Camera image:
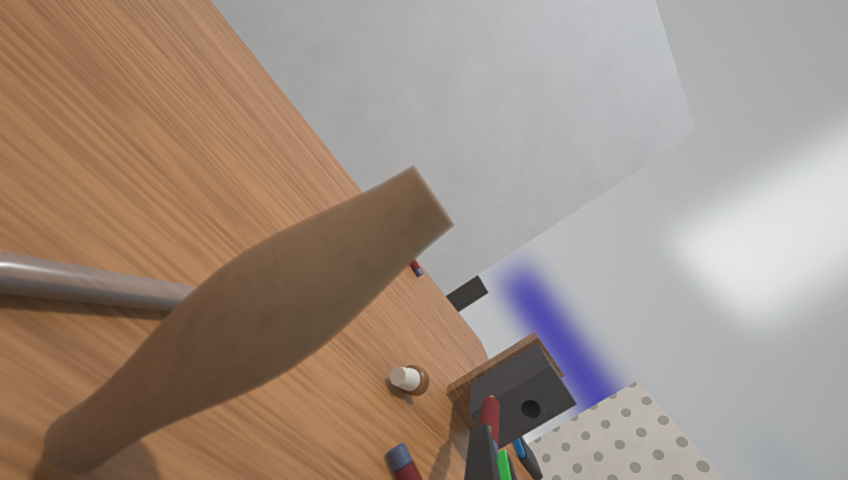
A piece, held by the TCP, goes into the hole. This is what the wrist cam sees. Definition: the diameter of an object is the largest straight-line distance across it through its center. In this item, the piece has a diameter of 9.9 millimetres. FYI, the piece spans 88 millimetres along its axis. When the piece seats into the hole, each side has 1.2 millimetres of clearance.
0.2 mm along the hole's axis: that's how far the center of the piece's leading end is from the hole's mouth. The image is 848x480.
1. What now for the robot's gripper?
Tilt the piece's rear end 3 deg to the right and 8 deg further from the camera, pivoting on its leading end. Move the piece 22.0 mm to the right and 12.8 mm further from the camera. Then push it straight in.
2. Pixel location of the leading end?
(492, 395)
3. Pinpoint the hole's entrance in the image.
(530, 409)
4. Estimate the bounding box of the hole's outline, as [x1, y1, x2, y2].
[520, 399, 540, 419]
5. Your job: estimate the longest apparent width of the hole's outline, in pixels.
20
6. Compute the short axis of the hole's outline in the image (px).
19
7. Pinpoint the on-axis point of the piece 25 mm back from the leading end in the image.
(490, 407)
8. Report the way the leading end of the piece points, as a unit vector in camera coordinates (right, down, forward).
[0.20, 0.11, 0.97]
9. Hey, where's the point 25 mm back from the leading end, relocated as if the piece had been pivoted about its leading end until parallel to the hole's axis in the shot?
(493, 413)
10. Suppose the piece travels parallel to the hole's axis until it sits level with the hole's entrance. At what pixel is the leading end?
(492, 395)
